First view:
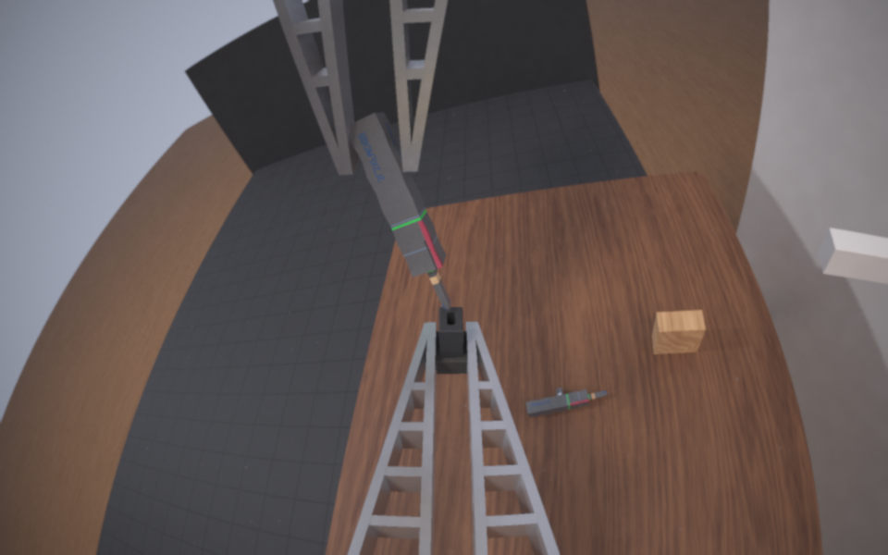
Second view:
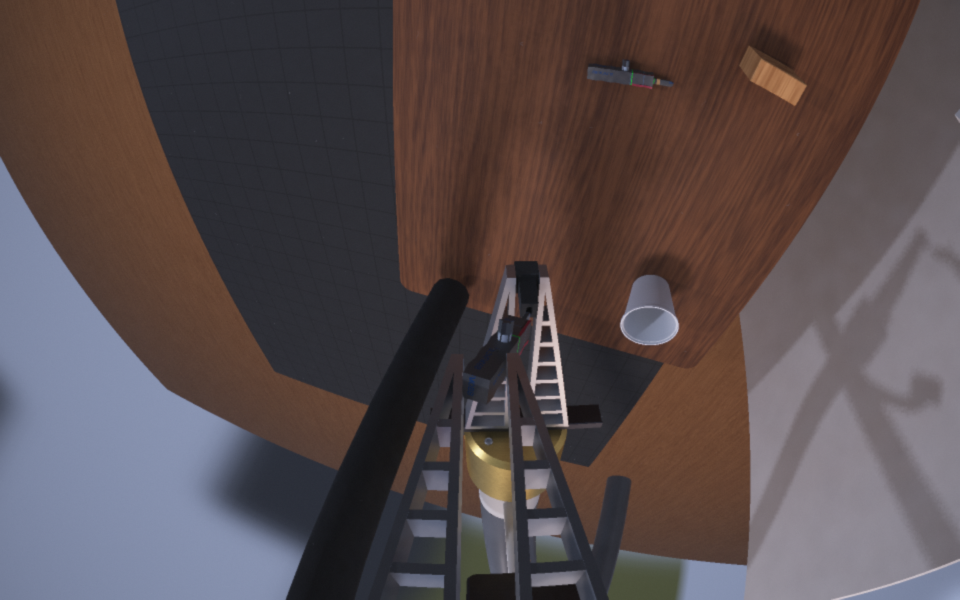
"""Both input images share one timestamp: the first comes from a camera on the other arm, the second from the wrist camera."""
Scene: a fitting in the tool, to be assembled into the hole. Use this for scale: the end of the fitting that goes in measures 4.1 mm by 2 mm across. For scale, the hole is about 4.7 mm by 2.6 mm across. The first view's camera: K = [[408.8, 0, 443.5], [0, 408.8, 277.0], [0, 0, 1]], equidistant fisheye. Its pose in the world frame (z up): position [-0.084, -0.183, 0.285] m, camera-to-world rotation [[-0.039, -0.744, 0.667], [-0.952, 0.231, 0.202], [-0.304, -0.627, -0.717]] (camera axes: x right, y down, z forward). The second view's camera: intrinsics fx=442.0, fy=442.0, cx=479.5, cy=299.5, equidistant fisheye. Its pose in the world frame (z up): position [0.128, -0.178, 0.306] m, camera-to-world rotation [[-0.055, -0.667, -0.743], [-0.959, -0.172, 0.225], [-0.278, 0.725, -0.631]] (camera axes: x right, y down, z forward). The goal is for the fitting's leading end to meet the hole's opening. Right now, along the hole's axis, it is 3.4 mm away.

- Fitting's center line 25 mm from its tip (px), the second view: [510, 340]
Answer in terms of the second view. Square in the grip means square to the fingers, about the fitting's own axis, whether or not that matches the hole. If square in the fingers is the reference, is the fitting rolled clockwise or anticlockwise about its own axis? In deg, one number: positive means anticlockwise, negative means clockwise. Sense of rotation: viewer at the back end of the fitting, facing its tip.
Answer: -7
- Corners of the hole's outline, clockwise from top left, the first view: [446, 312], [455, 312], [455, 324], [446, 325]
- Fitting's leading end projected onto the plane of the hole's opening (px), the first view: [448, 315]
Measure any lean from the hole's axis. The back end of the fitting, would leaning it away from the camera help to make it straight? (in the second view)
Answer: Yes
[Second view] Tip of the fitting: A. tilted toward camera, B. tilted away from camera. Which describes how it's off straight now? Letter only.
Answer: B
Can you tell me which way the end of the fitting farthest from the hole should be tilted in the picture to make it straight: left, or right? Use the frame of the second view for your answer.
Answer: Right
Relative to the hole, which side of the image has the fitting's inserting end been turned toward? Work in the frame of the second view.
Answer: Right
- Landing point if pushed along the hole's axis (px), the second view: [527, 308]
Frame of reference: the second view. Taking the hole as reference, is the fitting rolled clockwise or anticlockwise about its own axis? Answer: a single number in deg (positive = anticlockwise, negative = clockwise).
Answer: -2
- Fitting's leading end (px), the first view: [448, 308]
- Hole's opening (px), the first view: [451, 318]
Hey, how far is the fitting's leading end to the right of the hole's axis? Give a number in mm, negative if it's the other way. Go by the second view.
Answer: 0
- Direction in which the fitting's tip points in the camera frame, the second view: [0.36, -0.34, 0.87]
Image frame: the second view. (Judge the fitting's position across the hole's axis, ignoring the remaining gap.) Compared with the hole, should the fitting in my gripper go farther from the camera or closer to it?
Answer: It should go farther from the camera.
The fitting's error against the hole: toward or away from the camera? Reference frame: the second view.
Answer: Toward
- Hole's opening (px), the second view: [529, 310]
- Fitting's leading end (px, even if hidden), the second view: [528, 315]
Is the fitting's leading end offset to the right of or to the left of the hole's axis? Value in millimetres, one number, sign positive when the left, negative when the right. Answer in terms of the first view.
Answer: 1
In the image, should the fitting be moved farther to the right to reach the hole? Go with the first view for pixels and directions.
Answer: Yes
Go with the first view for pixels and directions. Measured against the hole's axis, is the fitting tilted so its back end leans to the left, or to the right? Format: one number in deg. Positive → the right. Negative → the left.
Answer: -21
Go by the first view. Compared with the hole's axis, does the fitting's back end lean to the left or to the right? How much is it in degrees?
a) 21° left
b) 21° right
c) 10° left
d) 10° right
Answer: a
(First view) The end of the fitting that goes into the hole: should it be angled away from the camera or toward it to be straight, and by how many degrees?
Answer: Away from the camera, 27°
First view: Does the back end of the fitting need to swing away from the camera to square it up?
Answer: No
